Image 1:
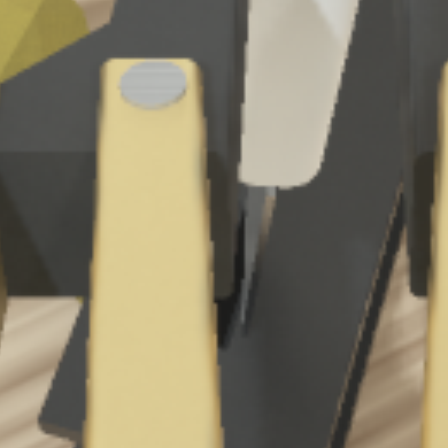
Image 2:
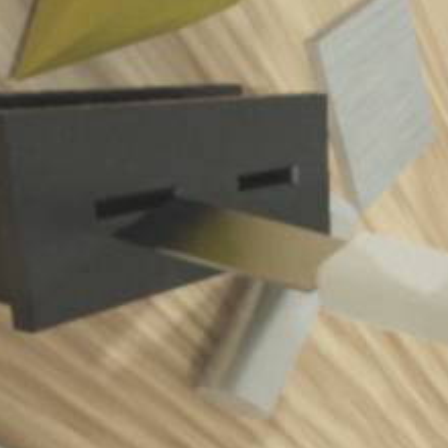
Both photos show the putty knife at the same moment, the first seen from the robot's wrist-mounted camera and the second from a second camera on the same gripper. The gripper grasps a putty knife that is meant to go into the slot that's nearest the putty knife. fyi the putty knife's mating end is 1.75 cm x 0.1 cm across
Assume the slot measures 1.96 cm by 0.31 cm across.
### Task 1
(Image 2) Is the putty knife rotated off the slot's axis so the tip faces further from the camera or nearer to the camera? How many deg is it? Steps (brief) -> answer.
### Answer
Tip at x=145, y=216
50 mm back along its center line: x=378, y=280
If it were straight, that would be at x=377, y=251
The difference has a component of 6.0 px further from the camera
At about 2.92 px/mm, that's 6.0 / 2.92 = 2.1 mm
Its tail end leans asin(2.1 / 50) = 2° that way, so its tip points nearer to the camera
=> 2° nearer
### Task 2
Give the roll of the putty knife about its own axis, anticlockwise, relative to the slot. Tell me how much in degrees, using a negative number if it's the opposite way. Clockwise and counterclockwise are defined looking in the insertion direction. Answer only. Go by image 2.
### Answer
16
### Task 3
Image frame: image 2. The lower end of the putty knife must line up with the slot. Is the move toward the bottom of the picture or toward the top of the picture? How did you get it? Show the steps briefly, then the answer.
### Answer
Tip at x=145, y=216, slot at x=141, y=205
Gap along the axis ≈ 1.3 mm
Pushed straight in, it lands at x=140, y=215
Its miss has a component of 10.4 px toward the bottom of the picture
Scale that way ≈ 5.27 px/mm
Offset = 10.4 / 5.27 = 2.0 mm
=> Up
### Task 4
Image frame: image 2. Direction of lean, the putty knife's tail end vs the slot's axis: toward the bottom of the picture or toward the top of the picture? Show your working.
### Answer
Tip at x=145, y=216
50 mm back along its center line: x=378, y=280
If it were straight, that would be at x=377, y=251
The difference has a component of 28.4 px toward the bottom of the picture
At about 5.65 px/mm, that's 28.4 / 5.65 = 5.0 mm
Its tail end leans asin(5.0 / 50) = 6° that way, so its tip points toward the top of the picture
=> Down
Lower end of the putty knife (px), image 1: x=245, y=275
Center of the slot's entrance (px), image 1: x=233, y=272
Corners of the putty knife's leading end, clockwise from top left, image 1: x=245, y=215, x=249, y=215, x=246, y=337, x=242, y=337
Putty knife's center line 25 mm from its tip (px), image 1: x=260, y=191
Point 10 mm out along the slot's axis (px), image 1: x=230, y=239
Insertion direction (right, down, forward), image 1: [0.00, 0.62, 0.78]
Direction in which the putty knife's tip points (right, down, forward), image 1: [-0.11, 0.60, 0.79]
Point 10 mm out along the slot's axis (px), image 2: x=184, y=211
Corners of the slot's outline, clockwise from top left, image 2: x=98, y=204, x=177, y=190, x=178, y=205, x=100, y=221
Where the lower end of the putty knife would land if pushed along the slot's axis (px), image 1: x=246, y=279
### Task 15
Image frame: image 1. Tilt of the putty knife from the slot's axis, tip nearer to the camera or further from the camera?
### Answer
Further
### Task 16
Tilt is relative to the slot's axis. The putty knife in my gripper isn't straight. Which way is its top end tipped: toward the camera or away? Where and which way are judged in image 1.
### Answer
Toward the camera.
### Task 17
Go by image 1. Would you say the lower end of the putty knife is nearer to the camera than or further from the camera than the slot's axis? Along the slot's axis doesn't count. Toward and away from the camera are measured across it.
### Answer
Nearer
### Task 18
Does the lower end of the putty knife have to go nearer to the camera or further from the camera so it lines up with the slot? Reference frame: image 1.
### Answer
Further
